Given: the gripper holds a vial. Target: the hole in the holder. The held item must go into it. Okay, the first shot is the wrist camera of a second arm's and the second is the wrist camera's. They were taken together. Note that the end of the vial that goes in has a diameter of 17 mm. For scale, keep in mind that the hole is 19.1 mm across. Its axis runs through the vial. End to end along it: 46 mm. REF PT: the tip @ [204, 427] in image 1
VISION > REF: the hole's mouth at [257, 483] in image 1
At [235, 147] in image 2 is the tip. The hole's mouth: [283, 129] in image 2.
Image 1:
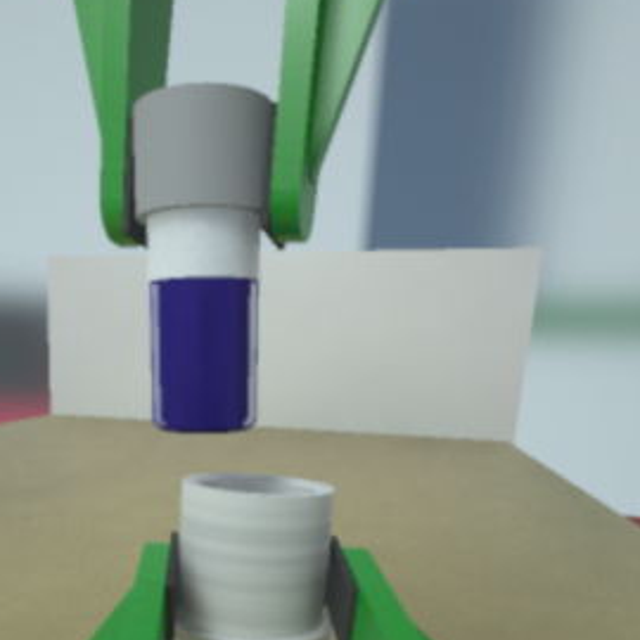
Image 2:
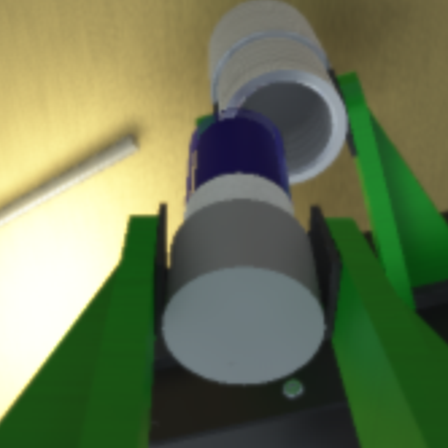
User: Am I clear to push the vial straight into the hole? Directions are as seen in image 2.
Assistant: Not yet. Swing the vial's rear end 3° right and 5° towards the camera, pivoting on its tip. Move the vial 9.3 mm right and 2.2 mm away from the camera. Then push it straight in.

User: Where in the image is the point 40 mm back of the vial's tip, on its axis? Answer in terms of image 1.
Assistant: [203, 158]

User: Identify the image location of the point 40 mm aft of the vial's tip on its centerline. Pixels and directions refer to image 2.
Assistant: [241, 295]

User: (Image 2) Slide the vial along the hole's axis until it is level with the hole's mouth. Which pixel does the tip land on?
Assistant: [233, 129]

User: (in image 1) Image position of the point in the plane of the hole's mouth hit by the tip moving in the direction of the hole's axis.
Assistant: [201, 478]
